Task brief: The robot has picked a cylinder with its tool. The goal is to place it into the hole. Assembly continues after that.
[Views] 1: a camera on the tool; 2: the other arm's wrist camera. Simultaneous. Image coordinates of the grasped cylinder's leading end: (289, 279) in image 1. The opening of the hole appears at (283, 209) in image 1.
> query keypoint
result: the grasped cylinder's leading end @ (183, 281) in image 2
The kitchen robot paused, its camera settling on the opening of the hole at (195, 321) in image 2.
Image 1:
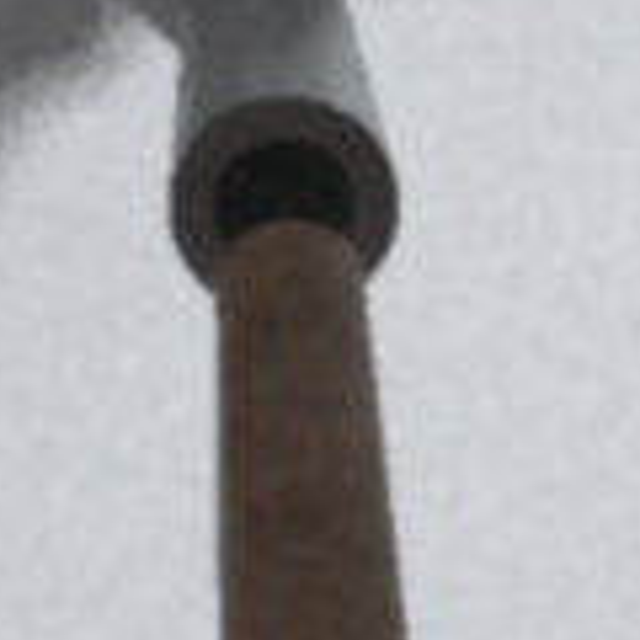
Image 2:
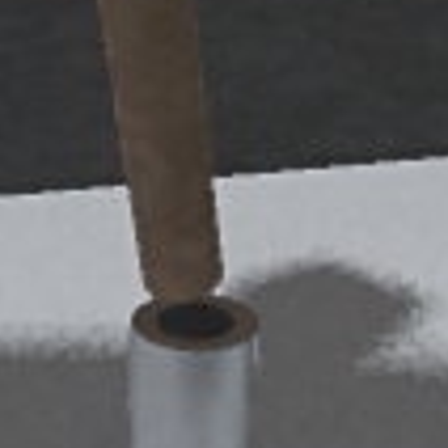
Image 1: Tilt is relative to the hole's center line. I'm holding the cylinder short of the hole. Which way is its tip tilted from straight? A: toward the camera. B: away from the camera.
A
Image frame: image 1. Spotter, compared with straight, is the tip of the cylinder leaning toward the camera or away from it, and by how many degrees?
Toward the camera, 13.7°
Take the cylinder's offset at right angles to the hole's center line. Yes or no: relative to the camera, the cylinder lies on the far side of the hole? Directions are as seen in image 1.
Yes
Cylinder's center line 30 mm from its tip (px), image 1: (307, 565)
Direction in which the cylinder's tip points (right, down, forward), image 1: [-0.01, -0.63, 0.78]
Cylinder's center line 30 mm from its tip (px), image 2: (156, 79)
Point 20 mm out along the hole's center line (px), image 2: (203, 182)
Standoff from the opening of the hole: 7.0 mm
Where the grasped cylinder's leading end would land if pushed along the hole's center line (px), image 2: (180, 328)
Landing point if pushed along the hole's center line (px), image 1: (286, 246)
